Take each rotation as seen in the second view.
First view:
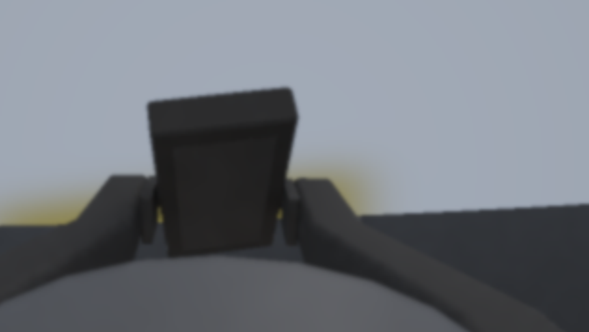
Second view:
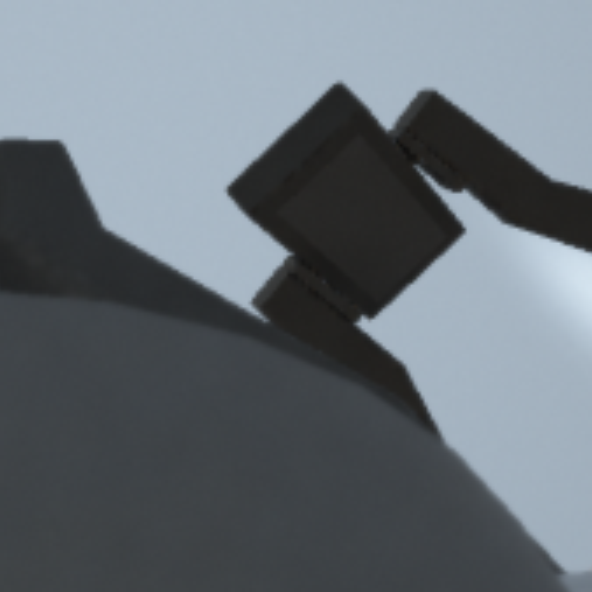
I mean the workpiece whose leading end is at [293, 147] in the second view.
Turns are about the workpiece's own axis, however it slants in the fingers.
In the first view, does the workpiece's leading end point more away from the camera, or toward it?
away
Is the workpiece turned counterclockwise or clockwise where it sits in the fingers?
clockwise
